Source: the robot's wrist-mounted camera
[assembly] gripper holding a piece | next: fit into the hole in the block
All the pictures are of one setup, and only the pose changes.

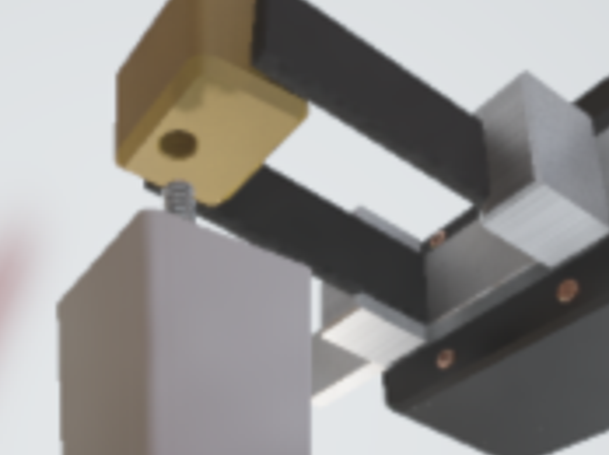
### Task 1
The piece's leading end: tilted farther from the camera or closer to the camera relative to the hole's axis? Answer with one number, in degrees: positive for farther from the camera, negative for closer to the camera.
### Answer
0.0
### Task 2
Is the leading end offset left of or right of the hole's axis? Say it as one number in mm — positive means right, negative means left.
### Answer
0
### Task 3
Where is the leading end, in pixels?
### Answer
(178, 189)
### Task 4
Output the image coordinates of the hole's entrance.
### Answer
(178, 145)
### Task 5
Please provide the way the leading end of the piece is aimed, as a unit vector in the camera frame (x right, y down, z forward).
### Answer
[-0.01, -0.90, 0.44]
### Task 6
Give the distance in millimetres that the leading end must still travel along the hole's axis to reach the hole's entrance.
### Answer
11 mm

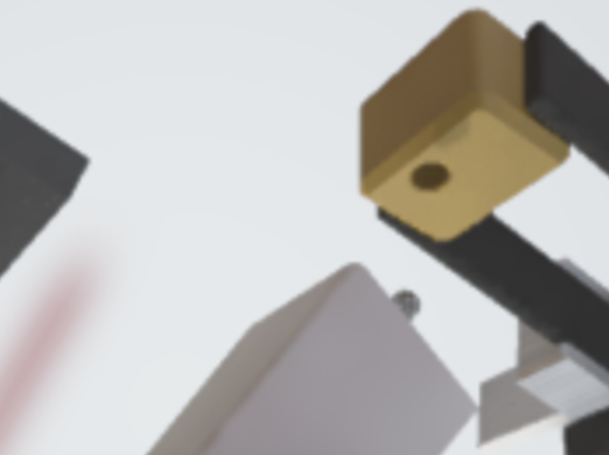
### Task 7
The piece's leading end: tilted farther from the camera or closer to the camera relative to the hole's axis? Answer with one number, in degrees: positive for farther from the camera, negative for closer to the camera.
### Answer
+19.5
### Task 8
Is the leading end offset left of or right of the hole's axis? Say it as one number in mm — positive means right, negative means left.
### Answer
-5
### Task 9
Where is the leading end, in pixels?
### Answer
(408, 301)
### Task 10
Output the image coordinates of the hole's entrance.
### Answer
(430, 177)
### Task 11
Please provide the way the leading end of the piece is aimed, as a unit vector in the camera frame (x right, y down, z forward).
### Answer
[0.58, -0.60, 0.55]
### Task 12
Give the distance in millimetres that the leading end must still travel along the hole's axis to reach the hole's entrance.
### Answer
21 mm

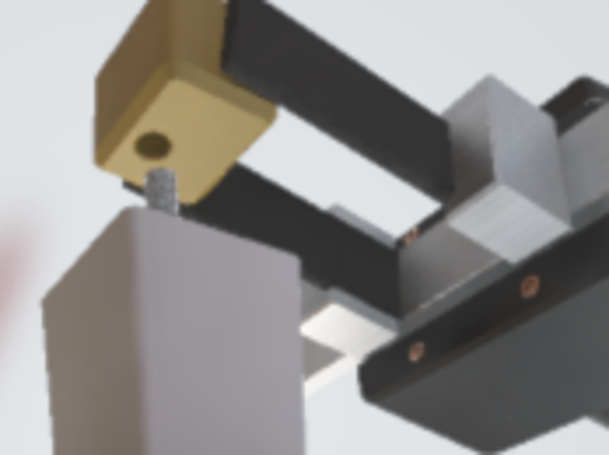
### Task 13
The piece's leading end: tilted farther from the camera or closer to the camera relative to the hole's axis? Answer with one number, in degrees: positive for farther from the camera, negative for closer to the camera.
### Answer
-2.9
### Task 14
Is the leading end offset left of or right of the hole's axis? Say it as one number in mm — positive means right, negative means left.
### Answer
+1
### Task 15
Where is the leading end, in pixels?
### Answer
(160, 176)
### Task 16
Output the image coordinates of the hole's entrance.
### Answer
(153, 146)
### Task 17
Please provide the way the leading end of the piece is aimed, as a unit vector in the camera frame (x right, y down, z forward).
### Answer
[-0.06, -0.92, 0.39]
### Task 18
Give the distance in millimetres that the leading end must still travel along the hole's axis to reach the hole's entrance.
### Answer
16 mm

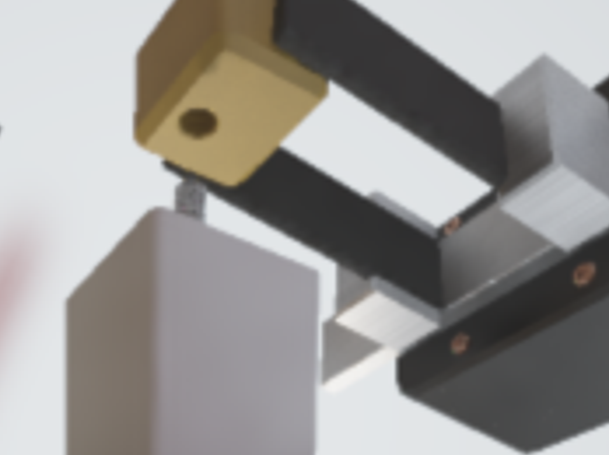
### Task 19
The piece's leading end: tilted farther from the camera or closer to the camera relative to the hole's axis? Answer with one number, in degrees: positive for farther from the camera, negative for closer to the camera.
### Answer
0.0
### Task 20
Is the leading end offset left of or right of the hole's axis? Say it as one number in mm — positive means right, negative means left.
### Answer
-2
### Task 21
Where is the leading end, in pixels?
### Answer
(190, 189)
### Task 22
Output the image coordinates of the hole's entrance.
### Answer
(198, 123)
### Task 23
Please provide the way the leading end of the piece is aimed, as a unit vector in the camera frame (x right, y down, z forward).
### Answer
[0.01, -0.90, 0.44]
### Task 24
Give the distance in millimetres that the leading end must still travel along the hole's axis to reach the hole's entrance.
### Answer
15 mm

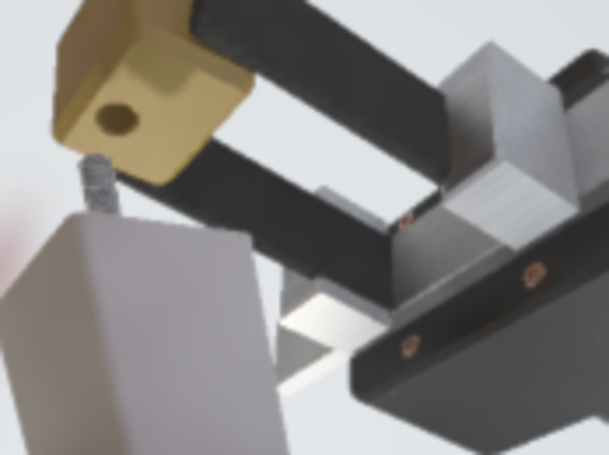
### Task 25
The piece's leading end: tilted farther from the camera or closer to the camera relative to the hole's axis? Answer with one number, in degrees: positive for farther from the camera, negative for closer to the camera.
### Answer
-6.5
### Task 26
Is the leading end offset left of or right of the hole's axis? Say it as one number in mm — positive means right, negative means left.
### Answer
-4
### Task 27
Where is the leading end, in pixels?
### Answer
(93, 162)
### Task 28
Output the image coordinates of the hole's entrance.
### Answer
(117, 120)
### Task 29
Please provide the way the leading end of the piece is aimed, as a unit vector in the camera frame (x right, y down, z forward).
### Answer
[-0.21, -0.93, 0.30]
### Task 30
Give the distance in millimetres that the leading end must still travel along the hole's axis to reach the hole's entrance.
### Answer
10 mm

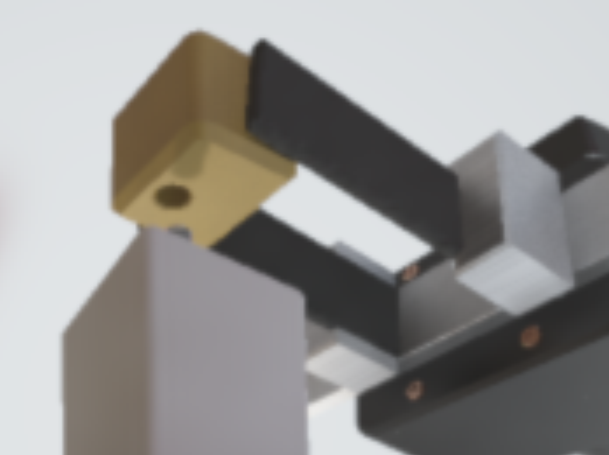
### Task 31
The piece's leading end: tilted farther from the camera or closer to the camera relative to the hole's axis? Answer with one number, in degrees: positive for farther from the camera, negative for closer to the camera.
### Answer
+12.6
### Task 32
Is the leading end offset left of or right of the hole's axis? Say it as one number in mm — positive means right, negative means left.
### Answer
+1
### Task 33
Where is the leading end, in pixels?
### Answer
(177, 235)
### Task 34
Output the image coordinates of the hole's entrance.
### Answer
(172, 197)
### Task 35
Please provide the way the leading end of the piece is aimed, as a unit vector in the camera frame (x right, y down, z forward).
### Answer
[-0.02, -0.80, 0.60]
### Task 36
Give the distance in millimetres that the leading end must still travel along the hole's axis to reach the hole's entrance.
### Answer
8 mm
